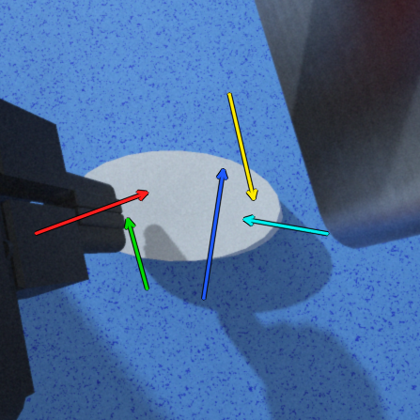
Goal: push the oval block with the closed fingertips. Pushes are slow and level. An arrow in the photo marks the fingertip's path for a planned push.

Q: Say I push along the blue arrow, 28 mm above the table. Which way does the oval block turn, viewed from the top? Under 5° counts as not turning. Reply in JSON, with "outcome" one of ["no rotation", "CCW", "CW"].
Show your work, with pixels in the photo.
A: The push goes from [203, 298] to [223, 170].
In the photo, it goes mostly up.
The center of mass is at [184, 208]. Projected to the push's height, it's at [177, 205].
The push's line passes right of the center of mass.
Pushing up, right of the center of mass, turns it counterclockwise.
Answer: {"outcome": "CCW"}
